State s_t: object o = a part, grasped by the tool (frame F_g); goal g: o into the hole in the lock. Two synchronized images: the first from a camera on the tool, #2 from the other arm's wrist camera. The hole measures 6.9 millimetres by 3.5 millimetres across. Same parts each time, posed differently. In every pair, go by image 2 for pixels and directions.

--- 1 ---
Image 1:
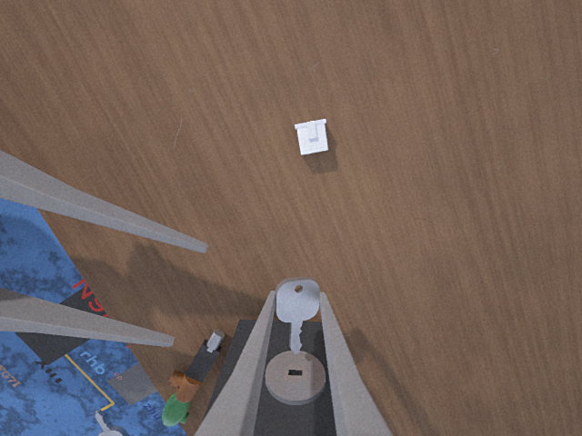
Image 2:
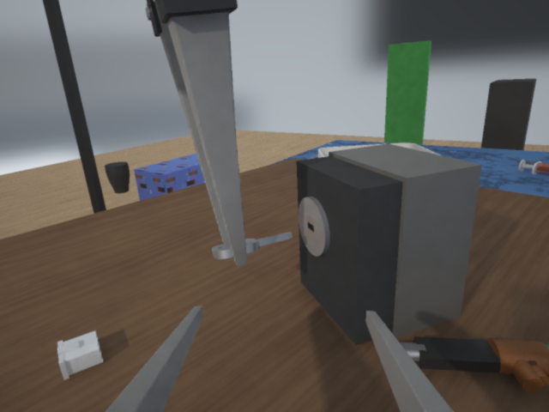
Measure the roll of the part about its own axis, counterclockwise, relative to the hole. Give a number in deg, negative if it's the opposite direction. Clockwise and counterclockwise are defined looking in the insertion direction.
+18

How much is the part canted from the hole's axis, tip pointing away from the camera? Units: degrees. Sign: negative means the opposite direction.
-1

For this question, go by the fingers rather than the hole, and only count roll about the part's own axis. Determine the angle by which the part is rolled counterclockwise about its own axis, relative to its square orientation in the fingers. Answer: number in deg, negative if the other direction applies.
+18

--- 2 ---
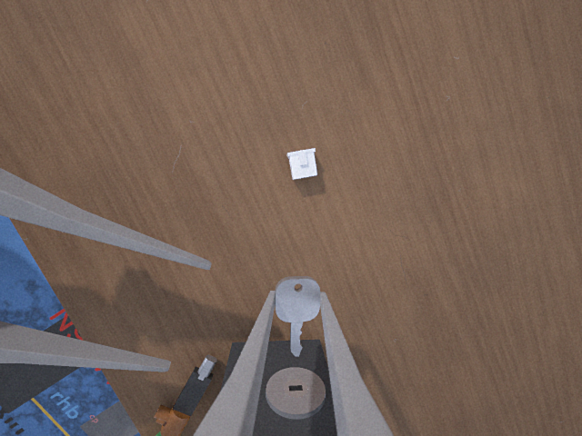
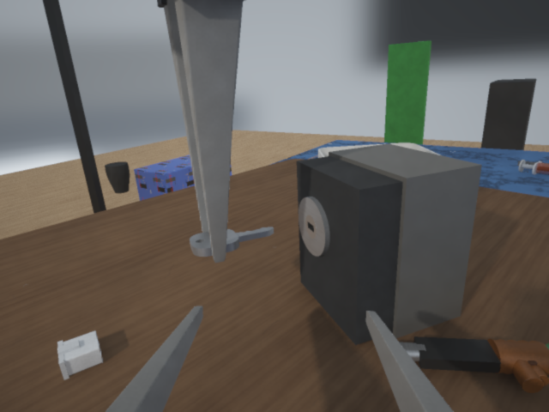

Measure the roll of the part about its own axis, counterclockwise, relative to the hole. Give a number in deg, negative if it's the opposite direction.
+4

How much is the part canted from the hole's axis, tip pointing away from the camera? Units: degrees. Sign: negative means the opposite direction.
0

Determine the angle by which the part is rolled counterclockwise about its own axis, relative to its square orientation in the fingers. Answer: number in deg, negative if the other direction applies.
+10

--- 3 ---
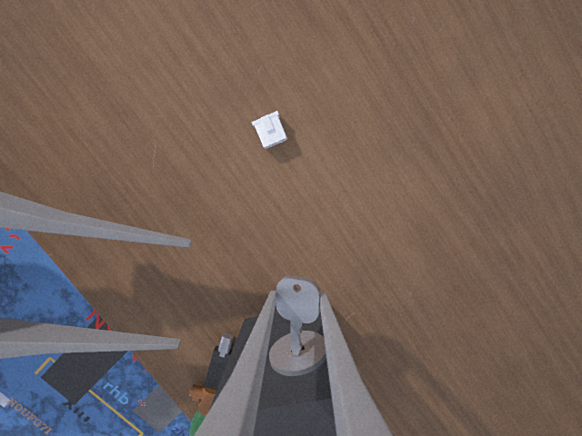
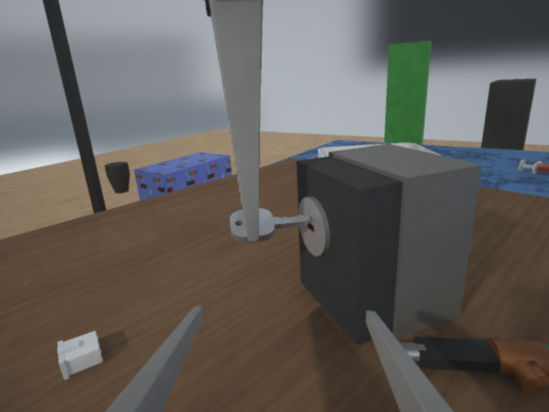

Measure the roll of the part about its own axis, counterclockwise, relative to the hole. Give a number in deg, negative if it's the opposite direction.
-17

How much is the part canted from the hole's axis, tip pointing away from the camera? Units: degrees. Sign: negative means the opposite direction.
-11

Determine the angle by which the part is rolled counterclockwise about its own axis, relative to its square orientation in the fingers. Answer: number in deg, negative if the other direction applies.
-17
